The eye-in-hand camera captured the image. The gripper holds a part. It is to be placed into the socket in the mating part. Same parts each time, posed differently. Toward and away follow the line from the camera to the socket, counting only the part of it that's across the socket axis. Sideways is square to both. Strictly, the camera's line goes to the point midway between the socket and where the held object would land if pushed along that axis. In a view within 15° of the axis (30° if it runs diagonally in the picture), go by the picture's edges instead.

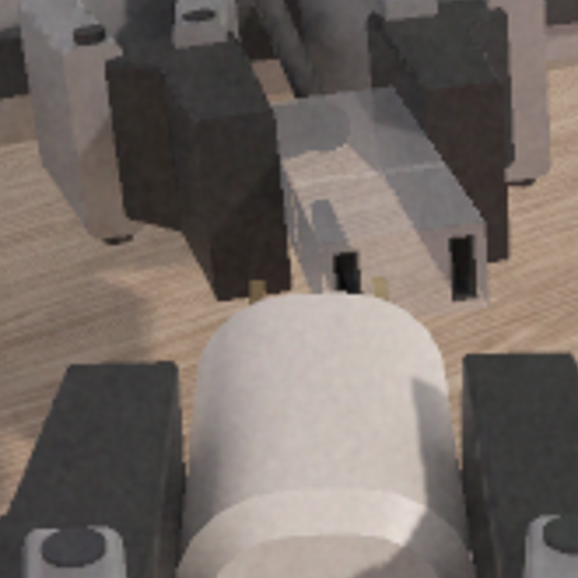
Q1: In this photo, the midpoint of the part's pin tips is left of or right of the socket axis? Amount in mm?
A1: Left, 9.7 mm
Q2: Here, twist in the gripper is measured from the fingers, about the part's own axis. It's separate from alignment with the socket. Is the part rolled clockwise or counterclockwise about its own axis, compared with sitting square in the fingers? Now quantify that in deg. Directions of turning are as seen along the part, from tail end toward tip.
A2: 0°
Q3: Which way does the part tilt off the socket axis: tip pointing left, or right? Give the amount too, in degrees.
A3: Right, 8°
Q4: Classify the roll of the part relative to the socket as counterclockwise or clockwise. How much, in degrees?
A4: Clockwise, 4°
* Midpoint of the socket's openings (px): [405, 276]
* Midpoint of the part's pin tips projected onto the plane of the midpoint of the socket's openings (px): [314, 292]

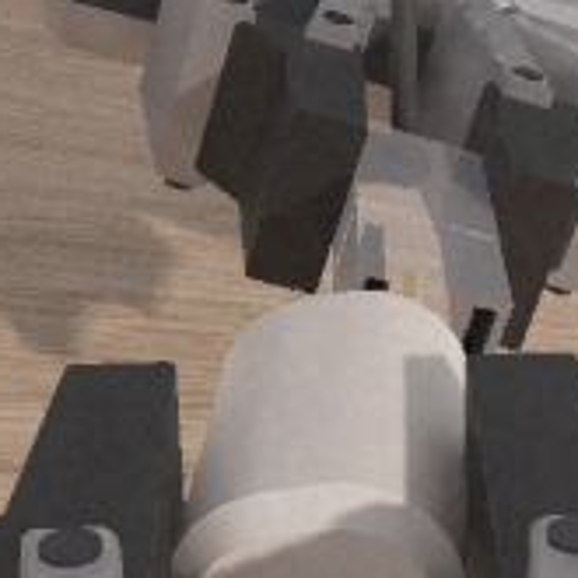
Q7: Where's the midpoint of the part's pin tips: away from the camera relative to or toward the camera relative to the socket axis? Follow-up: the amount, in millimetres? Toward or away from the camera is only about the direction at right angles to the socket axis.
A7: Toward, 7.5 mm
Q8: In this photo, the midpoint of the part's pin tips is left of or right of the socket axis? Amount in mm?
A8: Left, 6.9 mm
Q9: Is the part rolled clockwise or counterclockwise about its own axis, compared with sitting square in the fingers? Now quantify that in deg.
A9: Counterclockwise, 11°
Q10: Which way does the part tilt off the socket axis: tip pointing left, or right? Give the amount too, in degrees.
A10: Right, 4°
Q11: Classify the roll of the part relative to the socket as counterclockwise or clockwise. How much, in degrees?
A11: Counterclockwise, 29°
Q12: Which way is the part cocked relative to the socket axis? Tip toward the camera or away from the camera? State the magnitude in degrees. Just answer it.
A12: Away, 1°
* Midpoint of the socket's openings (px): [422, 323]
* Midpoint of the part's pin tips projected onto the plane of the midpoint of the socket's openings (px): [356, 265]

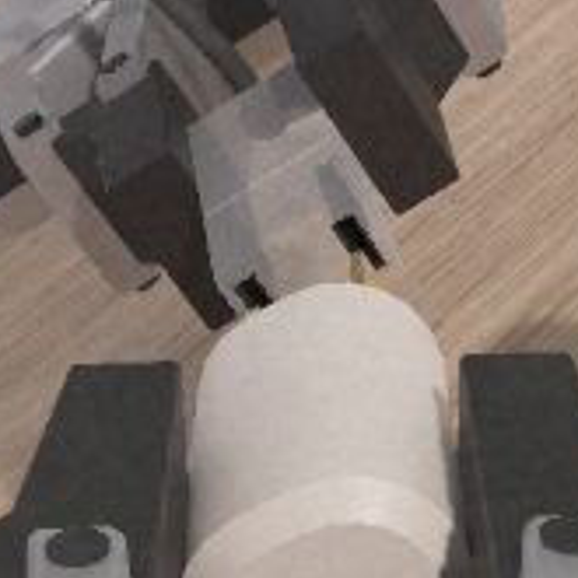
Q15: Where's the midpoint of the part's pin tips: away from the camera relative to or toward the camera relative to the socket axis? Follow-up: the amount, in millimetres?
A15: Toward, 0.2 mm
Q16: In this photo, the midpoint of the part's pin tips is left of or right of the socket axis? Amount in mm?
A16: Right, 0.1 mm
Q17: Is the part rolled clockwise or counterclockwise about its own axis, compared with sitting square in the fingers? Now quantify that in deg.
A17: Counterclockwise, 29°
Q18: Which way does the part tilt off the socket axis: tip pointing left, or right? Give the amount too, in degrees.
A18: Right, 6°
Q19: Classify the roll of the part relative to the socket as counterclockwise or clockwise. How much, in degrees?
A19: Clockwise, 1°
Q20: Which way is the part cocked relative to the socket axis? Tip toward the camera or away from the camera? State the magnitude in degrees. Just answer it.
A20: Away, 3°
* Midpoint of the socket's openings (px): [310, 275]
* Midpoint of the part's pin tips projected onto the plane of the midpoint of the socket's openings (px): [310, 274]

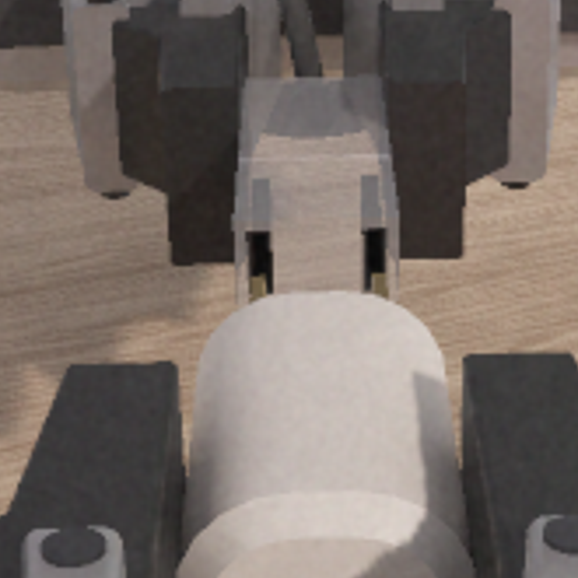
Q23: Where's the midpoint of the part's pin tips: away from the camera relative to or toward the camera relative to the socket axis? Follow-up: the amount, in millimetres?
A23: Away, 0.1 mm
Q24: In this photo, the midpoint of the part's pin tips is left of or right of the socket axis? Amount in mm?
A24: Right, 0.1 mm
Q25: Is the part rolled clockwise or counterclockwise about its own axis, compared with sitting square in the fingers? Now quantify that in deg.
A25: 0°
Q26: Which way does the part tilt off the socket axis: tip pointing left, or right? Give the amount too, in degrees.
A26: 0°
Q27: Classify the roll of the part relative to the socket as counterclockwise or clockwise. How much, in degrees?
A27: 0°
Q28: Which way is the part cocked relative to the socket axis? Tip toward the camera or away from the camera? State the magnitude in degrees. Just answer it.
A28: 0°
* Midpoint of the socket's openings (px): [317, 261]
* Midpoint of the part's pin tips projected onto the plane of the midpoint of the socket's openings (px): [318, 262]

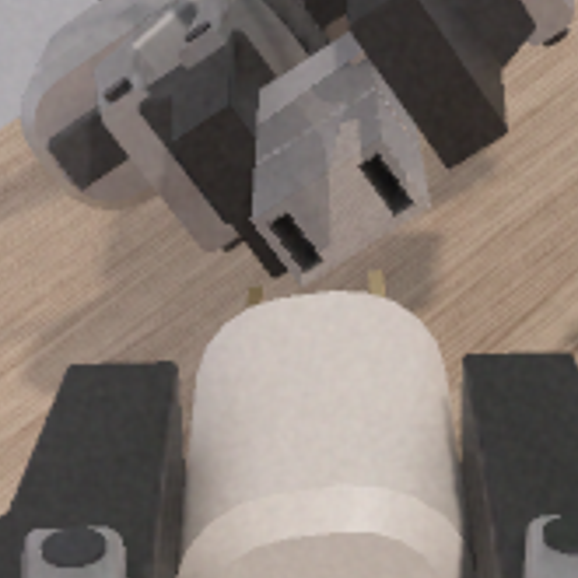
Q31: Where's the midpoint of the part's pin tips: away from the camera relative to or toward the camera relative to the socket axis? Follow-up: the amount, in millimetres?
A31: Away, 1.8 mm
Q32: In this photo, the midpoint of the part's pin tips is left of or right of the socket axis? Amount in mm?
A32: Left, 2.8 mm
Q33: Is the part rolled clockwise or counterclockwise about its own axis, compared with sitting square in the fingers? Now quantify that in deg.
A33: Counterclockwise, 7°
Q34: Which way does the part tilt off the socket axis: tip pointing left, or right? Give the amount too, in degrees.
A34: 0°
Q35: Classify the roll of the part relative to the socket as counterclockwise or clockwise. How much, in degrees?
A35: Clockwise, 26°
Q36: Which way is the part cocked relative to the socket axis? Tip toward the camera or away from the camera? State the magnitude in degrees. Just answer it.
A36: 0°
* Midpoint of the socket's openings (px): [340, 213]
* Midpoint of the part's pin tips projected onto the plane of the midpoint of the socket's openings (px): [317, 228]

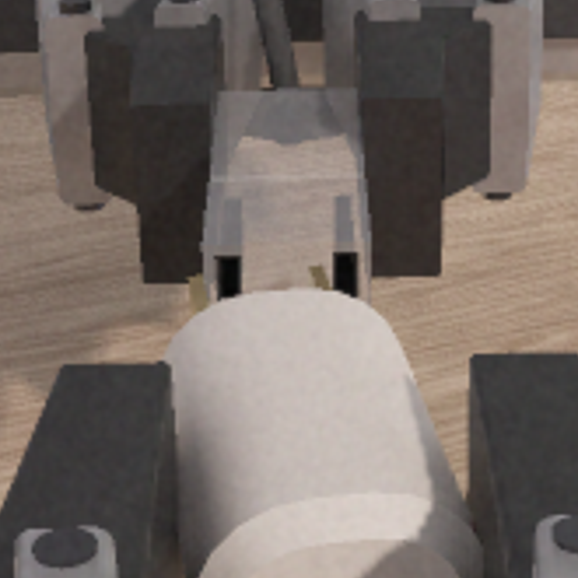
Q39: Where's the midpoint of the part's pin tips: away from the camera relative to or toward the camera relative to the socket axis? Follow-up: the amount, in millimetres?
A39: Toward, 1.3 mm
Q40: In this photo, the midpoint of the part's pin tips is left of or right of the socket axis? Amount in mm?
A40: Left, 3.3 mm
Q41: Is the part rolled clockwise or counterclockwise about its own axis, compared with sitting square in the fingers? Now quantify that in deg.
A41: 0°
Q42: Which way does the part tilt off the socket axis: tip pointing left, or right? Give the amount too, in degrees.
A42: Left, 8°
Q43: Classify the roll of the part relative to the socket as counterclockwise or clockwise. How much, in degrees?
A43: 0°
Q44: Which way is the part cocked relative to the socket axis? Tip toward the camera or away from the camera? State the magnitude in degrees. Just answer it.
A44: 0°
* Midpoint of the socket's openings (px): [287, 286]
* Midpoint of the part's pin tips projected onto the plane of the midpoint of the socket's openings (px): [257, 274]

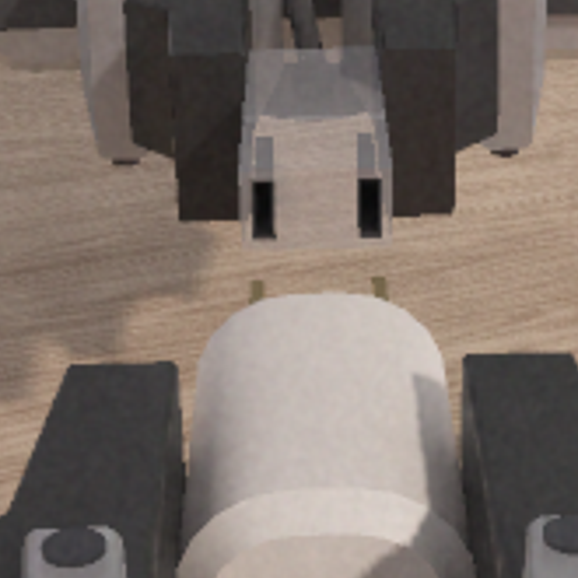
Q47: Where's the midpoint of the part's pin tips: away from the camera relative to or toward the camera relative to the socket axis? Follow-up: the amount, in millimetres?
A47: 0.0 mm
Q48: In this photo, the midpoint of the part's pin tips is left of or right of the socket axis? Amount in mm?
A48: 0.0 mm
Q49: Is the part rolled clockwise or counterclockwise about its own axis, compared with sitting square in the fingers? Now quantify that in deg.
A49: 0°
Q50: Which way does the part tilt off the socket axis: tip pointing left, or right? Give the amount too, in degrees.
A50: 0°
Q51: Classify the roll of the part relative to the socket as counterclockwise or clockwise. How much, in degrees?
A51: 0°
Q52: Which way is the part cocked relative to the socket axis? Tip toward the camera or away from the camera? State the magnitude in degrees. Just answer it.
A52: 0°
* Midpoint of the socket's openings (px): [316, 209]
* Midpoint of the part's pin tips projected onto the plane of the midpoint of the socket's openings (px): [316, 209]

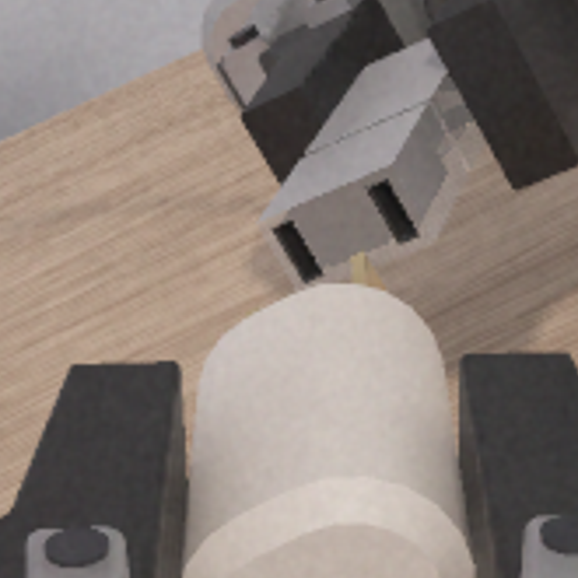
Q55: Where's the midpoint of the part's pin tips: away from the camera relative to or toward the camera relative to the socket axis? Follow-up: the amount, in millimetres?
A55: Away, 0.8 mm
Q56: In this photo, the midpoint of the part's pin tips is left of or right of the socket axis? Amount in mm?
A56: Right, 1.5 mm
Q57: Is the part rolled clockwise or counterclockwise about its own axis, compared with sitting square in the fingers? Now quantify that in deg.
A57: Counterclockwise, 28°
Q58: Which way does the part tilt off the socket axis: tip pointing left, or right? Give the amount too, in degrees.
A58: Left, 12°
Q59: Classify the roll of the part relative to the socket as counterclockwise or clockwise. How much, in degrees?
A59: Clockwise, 1°
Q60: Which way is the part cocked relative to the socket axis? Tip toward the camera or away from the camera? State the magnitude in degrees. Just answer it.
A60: Away, 11°
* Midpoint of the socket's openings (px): [344, 232]
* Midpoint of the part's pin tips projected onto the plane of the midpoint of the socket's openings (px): [352, 244]
